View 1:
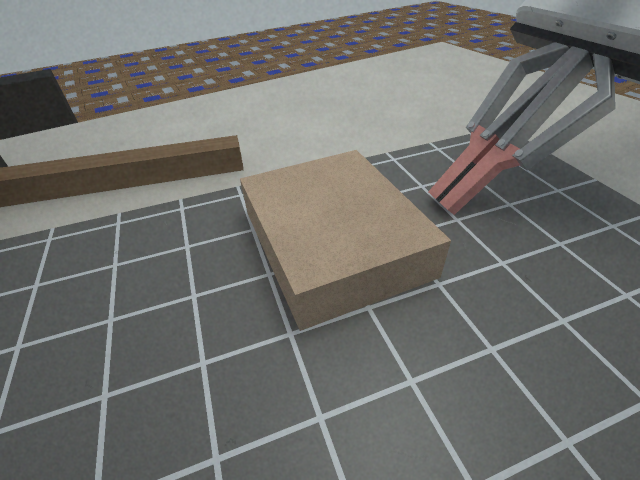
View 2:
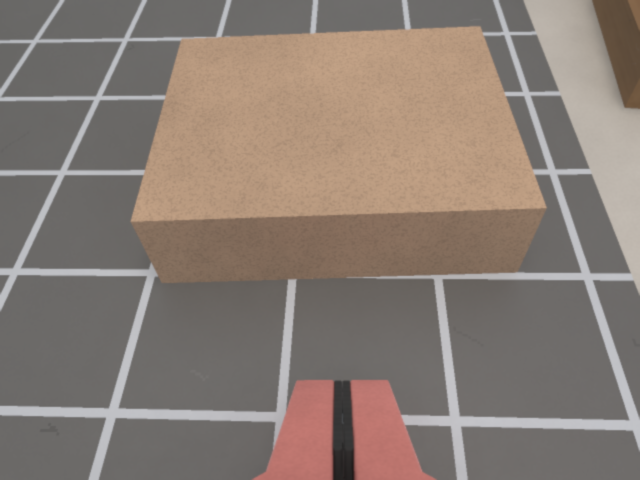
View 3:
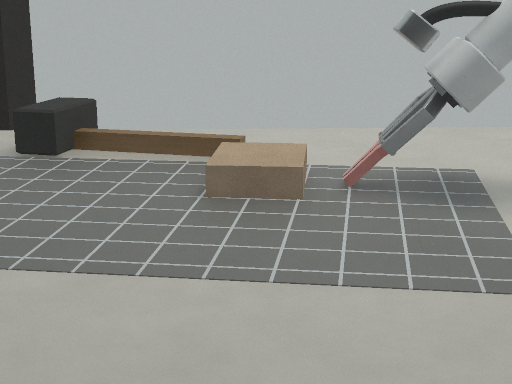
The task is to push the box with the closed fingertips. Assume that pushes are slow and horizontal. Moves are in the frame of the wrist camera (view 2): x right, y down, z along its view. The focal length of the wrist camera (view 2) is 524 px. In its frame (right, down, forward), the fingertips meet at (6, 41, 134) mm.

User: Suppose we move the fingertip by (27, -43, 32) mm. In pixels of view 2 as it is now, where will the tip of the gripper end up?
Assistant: (424, 232)

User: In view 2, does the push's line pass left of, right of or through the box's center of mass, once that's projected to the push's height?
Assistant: Right of it

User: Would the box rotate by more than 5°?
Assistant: Yes
